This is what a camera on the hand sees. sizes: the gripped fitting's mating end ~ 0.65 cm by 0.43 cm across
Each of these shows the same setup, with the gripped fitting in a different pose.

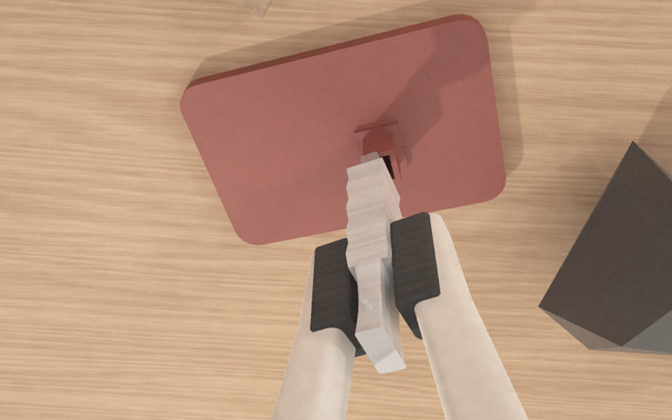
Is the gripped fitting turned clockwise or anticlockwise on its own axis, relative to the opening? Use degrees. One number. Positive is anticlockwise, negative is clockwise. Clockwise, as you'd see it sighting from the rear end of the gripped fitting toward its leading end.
7.2
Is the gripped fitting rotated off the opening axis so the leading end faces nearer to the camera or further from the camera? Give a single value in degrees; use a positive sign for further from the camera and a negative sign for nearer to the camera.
-6.2
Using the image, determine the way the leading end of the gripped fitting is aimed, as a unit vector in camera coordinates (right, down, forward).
[0.02, -0.66, 0.75]
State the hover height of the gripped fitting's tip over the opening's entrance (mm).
0.5

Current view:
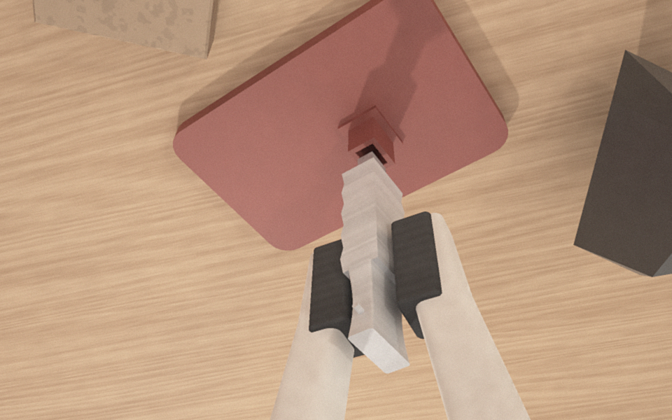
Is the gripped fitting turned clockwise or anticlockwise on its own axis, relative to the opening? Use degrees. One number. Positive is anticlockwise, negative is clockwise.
0.0
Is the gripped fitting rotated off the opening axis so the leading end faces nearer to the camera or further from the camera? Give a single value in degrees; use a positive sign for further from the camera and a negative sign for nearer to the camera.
0.1
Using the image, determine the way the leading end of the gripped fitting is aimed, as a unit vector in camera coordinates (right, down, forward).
[0.02, -0.66, 0.75]
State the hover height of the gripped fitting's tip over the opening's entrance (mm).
2.2
